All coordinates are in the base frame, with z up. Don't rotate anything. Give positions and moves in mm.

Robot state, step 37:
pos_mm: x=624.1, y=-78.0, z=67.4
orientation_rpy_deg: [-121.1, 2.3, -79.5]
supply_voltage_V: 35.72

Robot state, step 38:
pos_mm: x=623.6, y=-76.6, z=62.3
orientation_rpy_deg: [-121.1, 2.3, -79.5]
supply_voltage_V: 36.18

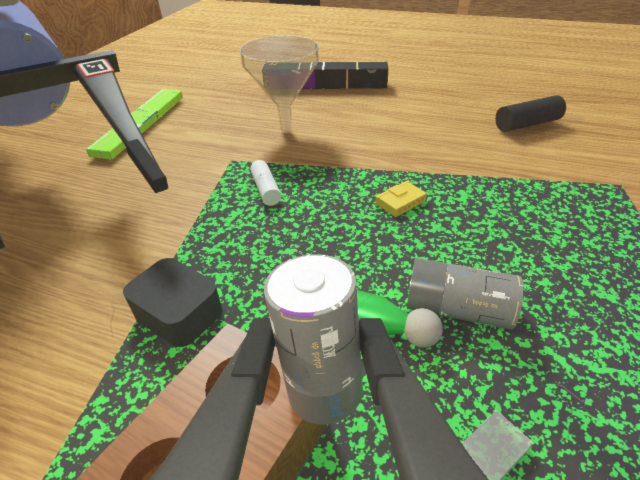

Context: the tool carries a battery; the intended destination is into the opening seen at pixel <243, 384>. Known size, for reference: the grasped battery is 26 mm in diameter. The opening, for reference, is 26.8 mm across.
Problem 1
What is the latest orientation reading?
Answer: [-121.1, 2.3, -79.5]
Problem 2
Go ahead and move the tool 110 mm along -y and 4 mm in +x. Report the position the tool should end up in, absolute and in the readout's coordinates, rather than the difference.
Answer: x=627.6, y=-186.6, z=62.3
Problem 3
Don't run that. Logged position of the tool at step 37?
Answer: x=624.1, y=-78.0, z=67.4
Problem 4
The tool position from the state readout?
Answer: x=623.6, y=-76.6, z=62.3
